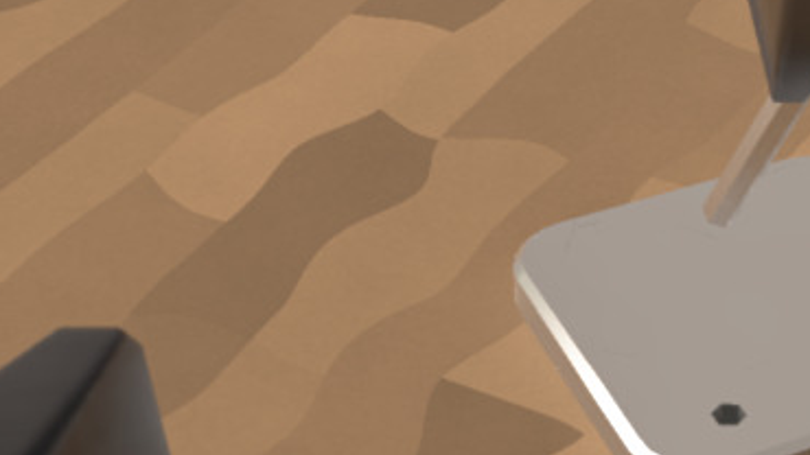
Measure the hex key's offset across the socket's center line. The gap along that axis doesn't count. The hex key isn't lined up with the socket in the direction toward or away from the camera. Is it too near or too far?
Too far
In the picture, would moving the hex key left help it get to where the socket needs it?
No
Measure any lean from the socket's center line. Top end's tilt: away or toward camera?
toward
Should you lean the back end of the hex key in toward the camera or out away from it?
away
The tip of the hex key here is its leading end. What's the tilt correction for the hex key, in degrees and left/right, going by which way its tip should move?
17° right
